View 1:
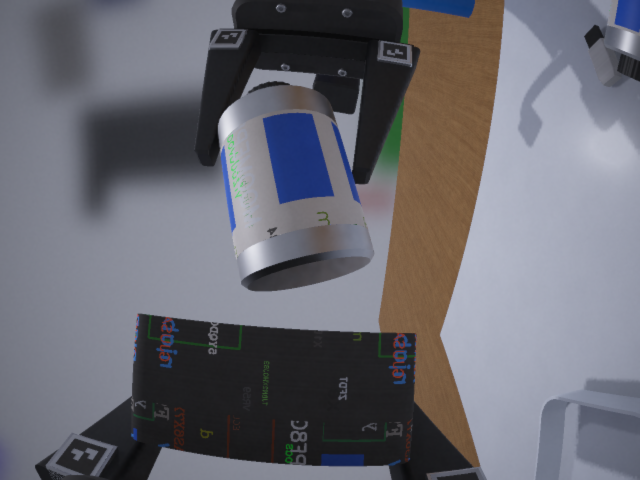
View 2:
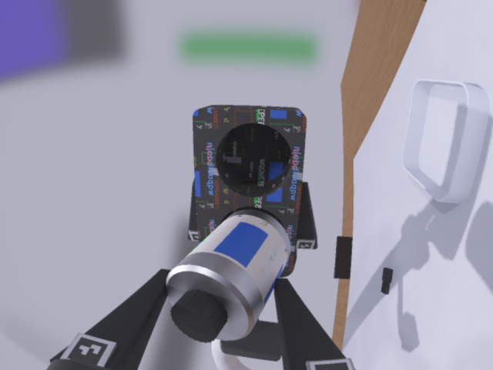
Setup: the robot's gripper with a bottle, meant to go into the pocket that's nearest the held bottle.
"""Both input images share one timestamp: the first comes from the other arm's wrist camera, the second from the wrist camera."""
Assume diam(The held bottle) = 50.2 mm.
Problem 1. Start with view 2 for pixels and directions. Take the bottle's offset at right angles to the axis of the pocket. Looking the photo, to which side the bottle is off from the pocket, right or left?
Right

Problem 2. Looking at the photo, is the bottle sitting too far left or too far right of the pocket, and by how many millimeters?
Too far right, 3.5 mm

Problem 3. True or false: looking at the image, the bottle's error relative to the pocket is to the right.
True

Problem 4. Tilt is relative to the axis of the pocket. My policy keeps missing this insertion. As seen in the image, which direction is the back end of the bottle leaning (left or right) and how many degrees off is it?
Left, 16 degrees

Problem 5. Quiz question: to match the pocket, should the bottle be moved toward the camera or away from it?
Away from it

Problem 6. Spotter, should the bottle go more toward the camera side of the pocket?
No
